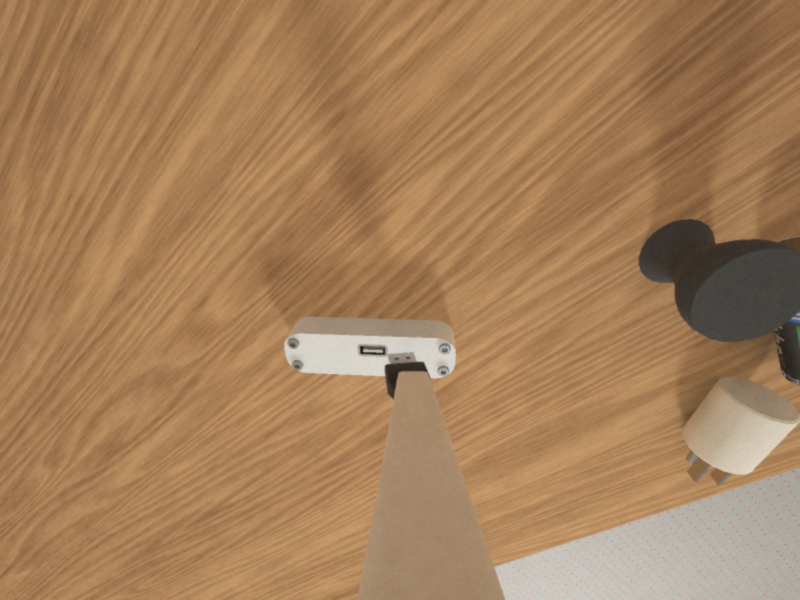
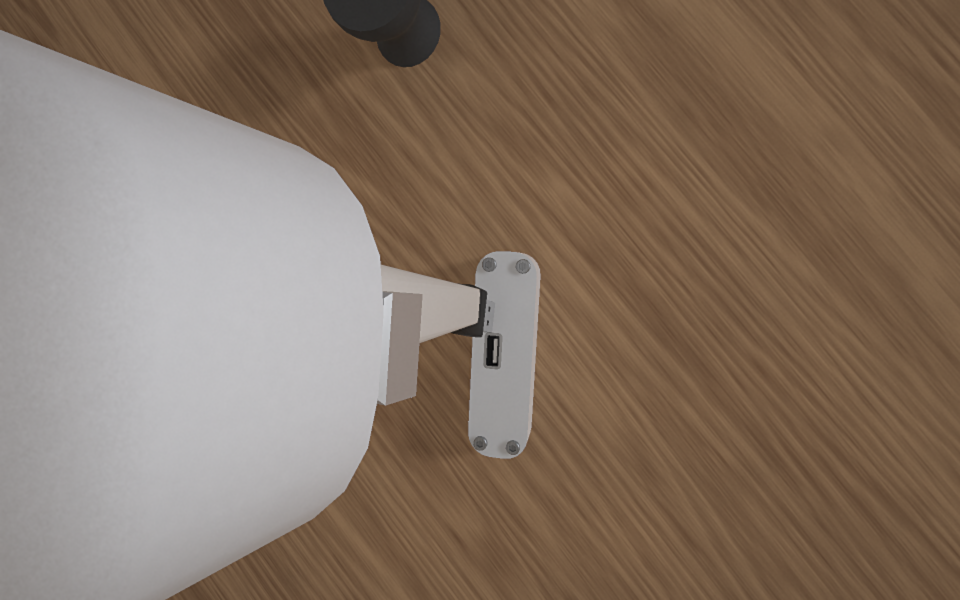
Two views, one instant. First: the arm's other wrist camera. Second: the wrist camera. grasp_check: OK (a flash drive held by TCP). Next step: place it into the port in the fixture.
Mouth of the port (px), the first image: (372, 350)
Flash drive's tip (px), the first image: (400, 357)
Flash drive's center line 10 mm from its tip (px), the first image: (403, 367)
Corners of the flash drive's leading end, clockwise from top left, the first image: (388, 353), (413, 351), (413, 360), (388, 362)
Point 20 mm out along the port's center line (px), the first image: (366, 378)
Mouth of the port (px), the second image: (492, 350)
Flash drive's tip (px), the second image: (488, 317)
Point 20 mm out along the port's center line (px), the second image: (482, 360)
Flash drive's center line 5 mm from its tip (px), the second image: (483, 315)
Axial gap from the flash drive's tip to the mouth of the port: 0.006 m
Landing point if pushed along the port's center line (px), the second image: (491, 315)
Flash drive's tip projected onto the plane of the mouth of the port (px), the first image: (401, 349)
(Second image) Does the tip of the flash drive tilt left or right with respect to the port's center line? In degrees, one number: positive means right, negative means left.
10.6
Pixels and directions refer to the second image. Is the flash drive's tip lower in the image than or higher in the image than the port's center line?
Higher
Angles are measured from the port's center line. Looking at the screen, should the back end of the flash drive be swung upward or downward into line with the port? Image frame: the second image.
downward
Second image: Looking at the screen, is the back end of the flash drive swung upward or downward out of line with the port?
upward
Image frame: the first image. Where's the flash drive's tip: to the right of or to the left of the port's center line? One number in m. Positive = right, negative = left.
0.014
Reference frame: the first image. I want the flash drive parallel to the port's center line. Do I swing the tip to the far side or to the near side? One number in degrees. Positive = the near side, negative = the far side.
13.2
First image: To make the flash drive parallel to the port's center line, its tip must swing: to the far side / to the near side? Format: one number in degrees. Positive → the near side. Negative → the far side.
13.2
